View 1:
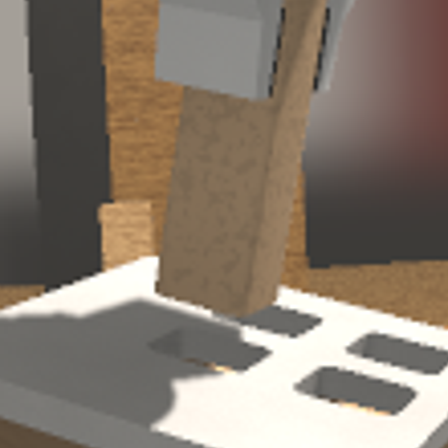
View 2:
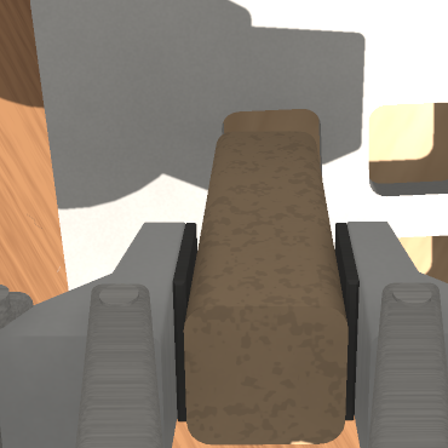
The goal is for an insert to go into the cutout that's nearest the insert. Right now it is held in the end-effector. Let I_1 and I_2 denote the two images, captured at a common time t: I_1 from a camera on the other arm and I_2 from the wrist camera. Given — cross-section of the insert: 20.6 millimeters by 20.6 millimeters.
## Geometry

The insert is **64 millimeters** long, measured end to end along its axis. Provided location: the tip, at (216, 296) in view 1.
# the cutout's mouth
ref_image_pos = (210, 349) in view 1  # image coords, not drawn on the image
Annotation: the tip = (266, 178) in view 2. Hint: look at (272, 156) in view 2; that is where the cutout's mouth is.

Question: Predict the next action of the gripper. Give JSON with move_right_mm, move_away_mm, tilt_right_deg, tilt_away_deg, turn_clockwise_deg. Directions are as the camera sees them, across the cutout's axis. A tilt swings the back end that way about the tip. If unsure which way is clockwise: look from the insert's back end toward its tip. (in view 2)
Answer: {"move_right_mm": 1.4, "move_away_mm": 0.0, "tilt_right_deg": 0, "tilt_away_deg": 0, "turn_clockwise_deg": -3}
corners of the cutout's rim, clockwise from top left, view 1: (140, 347), (185, 324), (278, 350), (238, 375)
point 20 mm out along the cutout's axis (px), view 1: (225, 256)
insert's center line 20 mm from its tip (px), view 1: (231, 201)
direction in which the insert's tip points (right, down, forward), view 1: [-0.16, 0.97, 0.20]
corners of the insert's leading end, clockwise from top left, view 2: (215, 131), (316, 131), (315, 223), (217, 223)
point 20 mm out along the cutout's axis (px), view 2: (273, 194)
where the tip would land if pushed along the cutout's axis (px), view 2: (266, 157)
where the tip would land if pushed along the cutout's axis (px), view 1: (207, 350)
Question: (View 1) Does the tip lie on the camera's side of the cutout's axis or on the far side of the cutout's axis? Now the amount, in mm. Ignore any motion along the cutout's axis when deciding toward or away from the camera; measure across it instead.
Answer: 1.3 mm to the camera's side
